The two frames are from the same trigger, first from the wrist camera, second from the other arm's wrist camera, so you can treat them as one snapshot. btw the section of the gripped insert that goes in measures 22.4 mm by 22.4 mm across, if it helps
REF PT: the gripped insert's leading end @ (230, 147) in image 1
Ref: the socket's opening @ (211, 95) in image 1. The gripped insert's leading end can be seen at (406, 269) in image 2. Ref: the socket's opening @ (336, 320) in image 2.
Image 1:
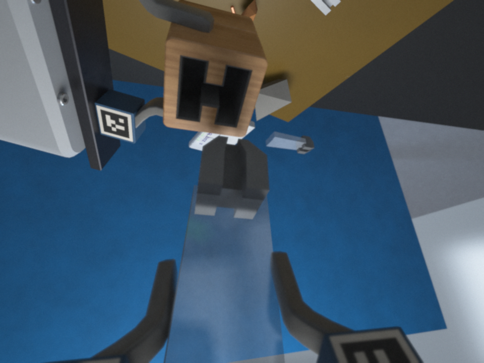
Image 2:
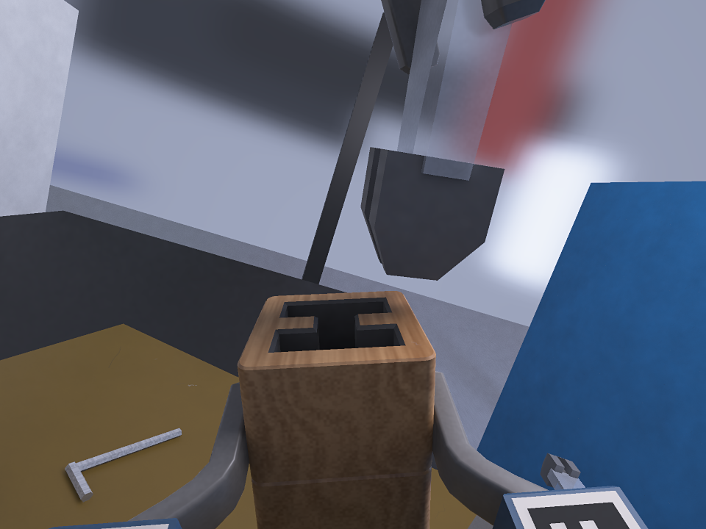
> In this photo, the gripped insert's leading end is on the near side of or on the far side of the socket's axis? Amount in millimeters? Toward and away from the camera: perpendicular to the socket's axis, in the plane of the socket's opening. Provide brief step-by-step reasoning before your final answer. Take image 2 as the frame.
Image 2: tip at (406, 269), socket at (336, 320)
Image 1: tip at (230, 147), socket at (211, 95)
Let g be the gap along the axis, d the offset away from image 2's camera, and s the offset to the right in image 2
s ≈ 15.4 mm
In image 2 it looks 11.0 mm out along the axis: 0.91 g + 0.41 d - 0.04 s = 11.0
In image 1 it looks 7.1 mm across the axis (right is positive): 0.96 d - 0.28 s = 7.1
Solving: g = 7.4 mm, d = 11.9 mm
Final answer: 11.9 mm to the far side
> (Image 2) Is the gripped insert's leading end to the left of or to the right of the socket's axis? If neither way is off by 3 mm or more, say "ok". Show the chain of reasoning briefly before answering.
Tip at (406, 269), socket at (336, 320)
Gap along the axis ≈ 7.5 mm
Pushed straight in, it lands at (405, 299)
Its miss has a component of 69.4 px right
Scale that way ≈ 4.51 px/mm
Offset = 69.4 / 4.51 = 15.4 mm
Final answer: Right
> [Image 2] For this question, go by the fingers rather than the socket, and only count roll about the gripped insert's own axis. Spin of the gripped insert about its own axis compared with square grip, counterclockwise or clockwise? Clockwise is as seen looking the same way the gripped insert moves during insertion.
Clockwise
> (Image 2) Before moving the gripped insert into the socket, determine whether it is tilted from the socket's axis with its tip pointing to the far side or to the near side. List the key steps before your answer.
If it were straight, the gripped insert would be seen about 74° from end-on
It's seen about 73° from end-on
Its rear end leans 74 - 73 = 1° to the near side, so its tip points to the far side
Final answer: Far side
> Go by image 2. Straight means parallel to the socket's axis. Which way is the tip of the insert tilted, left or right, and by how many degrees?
Left, 10 degrees
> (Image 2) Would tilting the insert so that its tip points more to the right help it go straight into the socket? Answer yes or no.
yes
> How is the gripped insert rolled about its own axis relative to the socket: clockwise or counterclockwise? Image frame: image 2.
Counterclockwise
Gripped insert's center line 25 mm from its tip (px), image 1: (228, 202)
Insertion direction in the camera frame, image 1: [-0.09, -0.74, 0.67]
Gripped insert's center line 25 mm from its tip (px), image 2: (429, 157)
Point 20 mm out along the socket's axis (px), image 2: (332, 225)
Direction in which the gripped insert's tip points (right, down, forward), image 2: [-0.15, 0.94, 0.30]
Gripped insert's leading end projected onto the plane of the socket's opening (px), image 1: (229, 135)
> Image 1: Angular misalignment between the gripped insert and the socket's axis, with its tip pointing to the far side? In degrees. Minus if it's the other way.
-9
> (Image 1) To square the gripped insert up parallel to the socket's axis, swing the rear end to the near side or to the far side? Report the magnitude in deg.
9° to the near side
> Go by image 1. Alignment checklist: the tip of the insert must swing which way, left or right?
left
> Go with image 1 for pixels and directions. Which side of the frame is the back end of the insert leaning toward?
Left
